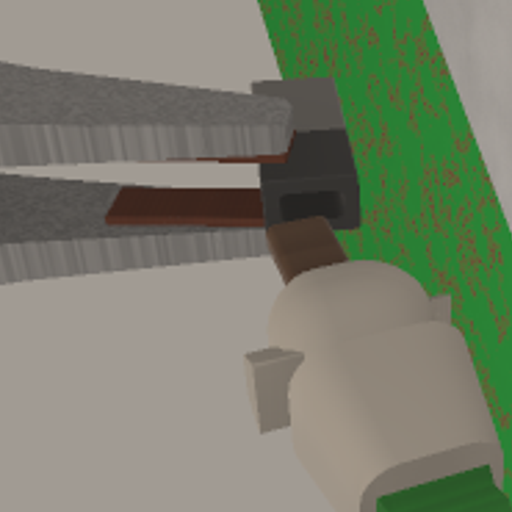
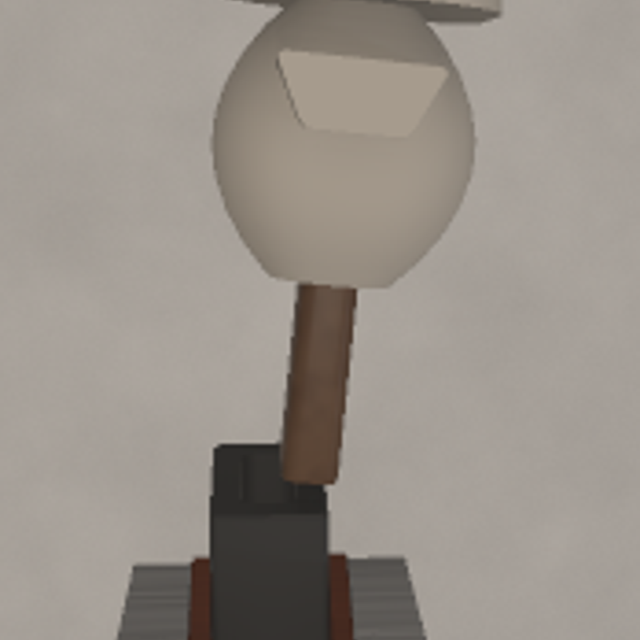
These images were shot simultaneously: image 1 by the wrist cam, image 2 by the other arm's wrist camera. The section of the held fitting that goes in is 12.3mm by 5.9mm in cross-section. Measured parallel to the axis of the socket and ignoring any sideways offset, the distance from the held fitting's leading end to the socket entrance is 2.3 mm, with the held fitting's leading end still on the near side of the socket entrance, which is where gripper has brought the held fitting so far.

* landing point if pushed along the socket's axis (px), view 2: (307, 490)

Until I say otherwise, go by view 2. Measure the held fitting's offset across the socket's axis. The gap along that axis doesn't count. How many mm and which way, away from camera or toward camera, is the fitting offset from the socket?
3.4 mm toward the camera.
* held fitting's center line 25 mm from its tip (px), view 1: (335, 309)

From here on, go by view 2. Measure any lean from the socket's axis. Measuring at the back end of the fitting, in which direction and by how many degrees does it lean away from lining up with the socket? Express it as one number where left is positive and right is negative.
-7°

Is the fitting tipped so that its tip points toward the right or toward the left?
Its tip points toward the left.
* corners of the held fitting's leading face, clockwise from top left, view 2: (280, 455), (330, 460), (337, 486), (282, 481)
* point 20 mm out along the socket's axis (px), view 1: (320, 258)
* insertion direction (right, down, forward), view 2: [0.00, 0.97, 0.25]
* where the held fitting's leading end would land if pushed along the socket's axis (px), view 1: (296, 226)

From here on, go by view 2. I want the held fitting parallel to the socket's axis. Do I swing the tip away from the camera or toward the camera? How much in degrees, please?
12° away

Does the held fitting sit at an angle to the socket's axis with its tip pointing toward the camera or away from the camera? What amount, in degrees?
12° toward
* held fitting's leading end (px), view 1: (296, 232)
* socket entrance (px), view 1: (312, 206)
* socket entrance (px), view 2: (268, 477)
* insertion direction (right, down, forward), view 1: [-0.25, -0.54, 0.80]

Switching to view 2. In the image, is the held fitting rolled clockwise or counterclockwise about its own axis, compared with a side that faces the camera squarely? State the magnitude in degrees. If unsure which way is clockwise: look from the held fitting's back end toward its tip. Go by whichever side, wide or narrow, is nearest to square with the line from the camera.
4° counterclockwise
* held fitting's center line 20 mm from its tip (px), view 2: (326, 283)
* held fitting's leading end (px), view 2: (307, 470)

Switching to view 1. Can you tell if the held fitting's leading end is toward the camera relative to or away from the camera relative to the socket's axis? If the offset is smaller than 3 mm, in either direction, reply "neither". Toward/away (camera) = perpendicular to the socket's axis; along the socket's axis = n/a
away

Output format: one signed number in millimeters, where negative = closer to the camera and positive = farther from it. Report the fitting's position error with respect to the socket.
4.0

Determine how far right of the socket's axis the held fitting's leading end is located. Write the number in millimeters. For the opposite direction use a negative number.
-3.7
